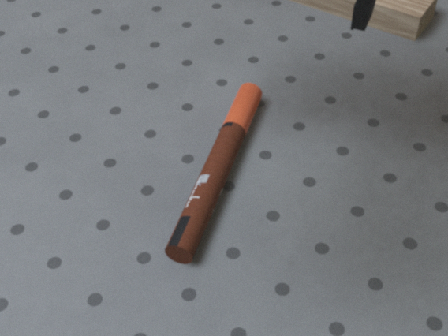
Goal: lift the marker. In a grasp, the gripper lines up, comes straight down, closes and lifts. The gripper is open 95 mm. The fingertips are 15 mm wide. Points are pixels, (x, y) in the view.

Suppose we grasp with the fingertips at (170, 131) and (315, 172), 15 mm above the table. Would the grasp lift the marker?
No
